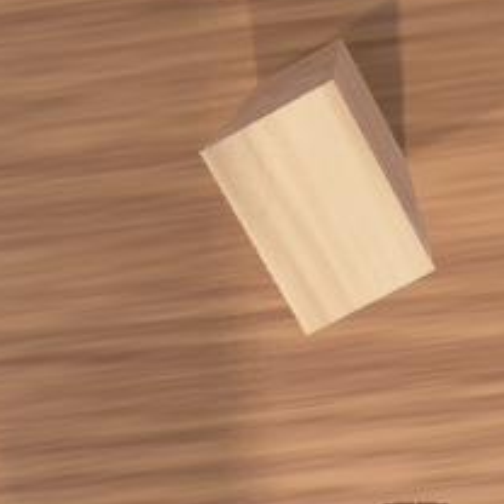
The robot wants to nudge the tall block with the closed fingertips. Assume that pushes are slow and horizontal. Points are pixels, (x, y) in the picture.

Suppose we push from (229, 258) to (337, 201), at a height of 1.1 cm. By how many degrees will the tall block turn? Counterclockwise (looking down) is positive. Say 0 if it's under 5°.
19
